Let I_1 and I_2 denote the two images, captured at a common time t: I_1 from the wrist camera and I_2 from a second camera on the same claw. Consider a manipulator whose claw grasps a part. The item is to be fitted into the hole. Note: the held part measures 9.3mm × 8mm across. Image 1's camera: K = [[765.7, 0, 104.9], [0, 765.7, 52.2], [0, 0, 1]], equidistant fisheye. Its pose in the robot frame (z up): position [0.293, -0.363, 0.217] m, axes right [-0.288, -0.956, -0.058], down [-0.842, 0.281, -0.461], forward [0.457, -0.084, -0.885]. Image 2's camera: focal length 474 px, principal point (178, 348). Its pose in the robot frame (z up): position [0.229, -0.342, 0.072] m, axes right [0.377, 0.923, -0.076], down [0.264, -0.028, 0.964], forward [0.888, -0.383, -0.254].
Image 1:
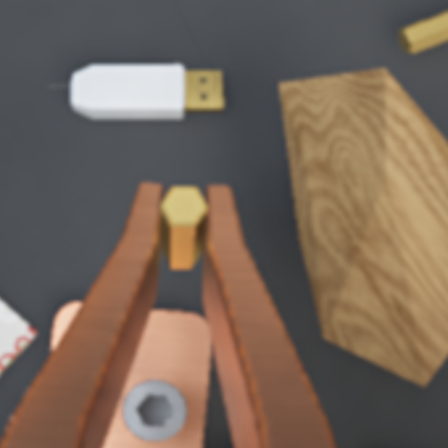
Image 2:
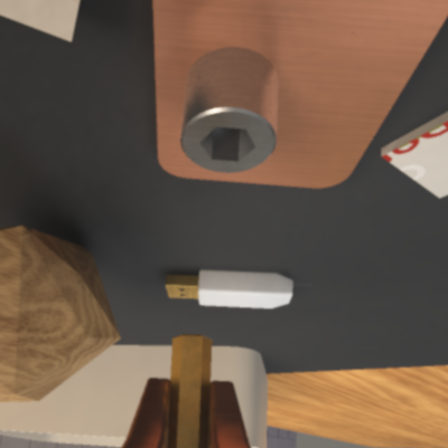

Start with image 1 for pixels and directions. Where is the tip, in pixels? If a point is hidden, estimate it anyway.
(181, 252)
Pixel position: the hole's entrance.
(154, 410)
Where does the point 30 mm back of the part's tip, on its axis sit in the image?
(183, 210)
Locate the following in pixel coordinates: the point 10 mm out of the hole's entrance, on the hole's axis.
(154, 410)
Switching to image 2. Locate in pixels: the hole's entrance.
(227, 145)
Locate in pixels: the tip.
(192, 337)
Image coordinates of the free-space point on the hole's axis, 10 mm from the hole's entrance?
(224, 196)
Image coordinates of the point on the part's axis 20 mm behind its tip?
(188, 423)
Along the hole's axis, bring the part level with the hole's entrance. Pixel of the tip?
(199, 244)
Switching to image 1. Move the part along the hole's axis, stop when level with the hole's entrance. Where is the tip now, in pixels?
(178, 272)
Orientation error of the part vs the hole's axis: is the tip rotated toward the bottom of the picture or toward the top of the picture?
Down
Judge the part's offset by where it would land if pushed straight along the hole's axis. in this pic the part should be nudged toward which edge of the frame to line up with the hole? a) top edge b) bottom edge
b
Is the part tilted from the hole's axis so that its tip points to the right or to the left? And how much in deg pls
Right, 1°
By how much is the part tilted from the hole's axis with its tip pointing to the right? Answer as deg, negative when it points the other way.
1
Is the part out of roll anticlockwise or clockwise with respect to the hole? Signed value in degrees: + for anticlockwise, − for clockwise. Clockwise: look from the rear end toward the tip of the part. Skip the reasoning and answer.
2
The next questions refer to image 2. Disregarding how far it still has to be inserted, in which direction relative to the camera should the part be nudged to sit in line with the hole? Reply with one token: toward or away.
toward
